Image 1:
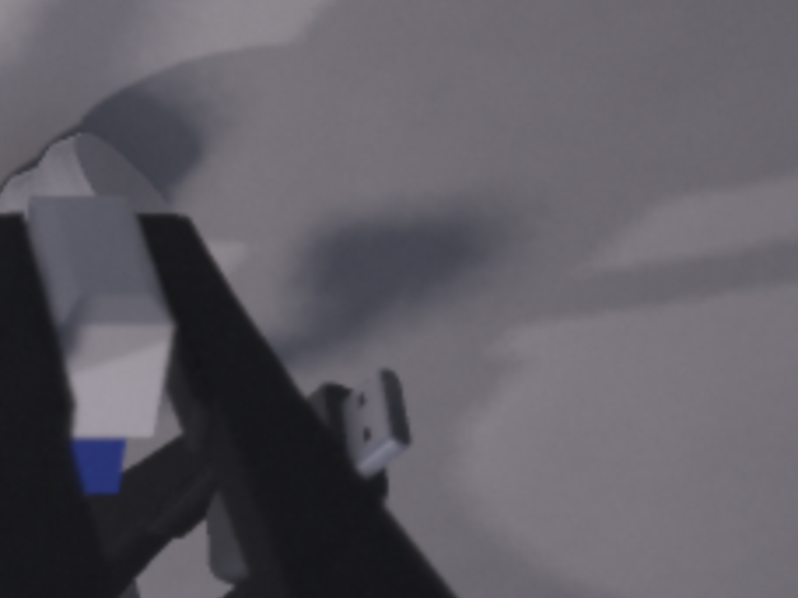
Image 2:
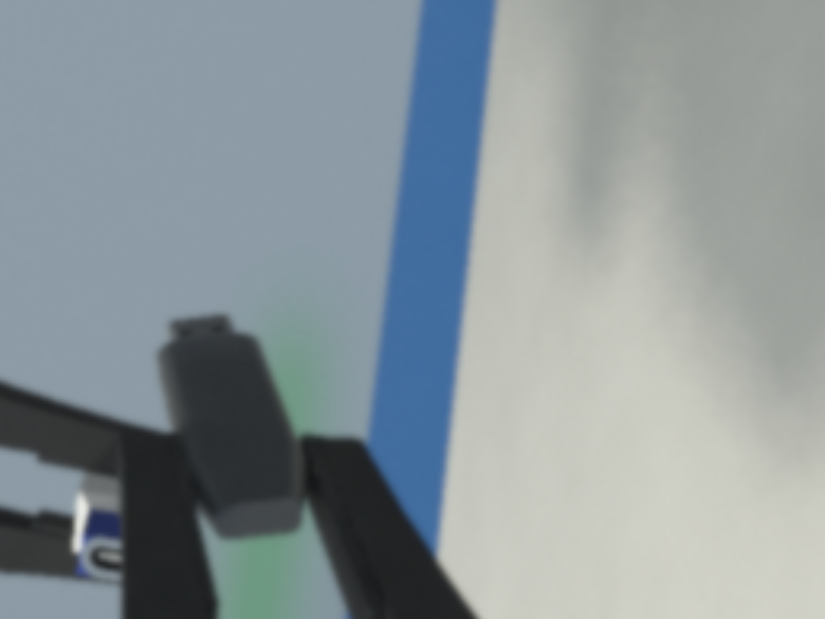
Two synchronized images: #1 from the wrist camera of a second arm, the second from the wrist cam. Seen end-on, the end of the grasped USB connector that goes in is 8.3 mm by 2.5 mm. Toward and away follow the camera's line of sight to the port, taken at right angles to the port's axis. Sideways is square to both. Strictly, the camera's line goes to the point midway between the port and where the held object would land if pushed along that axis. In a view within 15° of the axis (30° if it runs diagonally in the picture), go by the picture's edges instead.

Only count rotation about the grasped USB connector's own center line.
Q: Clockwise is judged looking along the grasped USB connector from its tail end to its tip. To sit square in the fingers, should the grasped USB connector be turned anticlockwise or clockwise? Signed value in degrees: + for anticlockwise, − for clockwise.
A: -9.0
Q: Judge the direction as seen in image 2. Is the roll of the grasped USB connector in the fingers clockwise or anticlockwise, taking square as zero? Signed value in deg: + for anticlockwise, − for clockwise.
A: 9.0
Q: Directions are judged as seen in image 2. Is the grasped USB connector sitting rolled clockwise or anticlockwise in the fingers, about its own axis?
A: Anticlockwise
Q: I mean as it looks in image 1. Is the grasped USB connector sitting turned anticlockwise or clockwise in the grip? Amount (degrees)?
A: 9.0 degrees clockwise
